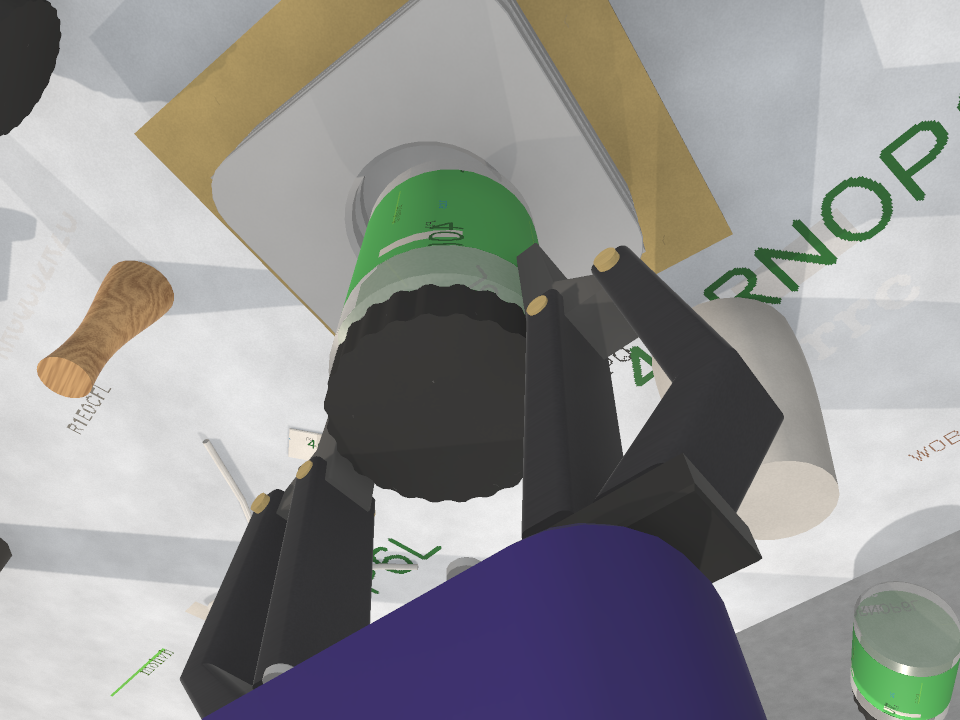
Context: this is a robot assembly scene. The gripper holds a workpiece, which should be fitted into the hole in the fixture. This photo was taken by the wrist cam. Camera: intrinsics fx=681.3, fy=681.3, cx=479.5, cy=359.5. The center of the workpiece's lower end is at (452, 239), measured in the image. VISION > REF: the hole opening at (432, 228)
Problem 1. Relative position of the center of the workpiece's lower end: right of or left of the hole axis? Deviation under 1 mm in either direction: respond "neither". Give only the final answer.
right

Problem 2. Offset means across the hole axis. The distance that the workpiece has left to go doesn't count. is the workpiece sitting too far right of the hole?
yes

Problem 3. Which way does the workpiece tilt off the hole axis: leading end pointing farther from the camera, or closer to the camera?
farther

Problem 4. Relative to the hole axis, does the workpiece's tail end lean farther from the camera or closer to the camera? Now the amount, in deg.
4 deg closer

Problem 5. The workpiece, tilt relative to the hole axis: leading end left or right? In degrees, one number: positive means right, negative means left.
-4

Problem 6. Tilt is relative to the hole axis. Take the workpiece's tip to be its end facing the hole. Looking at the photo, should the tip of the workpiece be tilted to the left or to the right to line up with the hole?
To the right.

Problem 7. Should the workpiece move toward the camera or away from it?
away

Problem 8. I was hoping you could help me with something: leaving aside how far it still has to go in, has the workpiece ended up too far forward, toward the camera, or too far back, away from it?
forward

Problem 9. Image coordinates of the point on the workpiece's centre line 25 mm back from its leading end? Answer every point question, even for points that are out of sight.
(450, 274)

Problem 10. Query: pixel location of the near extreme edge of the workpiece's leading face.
(468, 165)

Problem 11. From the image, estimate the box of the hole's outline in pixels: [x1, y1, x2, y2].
[351, 147, 515, 298]

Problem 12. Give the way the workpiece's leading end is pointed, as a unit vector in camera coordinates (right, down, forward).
[-0.02, -0.56, 0.83]

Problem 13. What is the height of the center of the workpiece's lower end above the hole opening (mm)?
11.2

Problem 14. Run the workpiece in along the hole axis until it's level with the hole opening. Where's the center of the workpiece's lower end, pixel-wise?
(455, 223)

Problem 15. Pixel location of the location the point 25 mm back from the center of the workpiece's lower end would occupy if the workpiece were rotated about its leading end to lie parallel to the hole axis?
(444, 279)
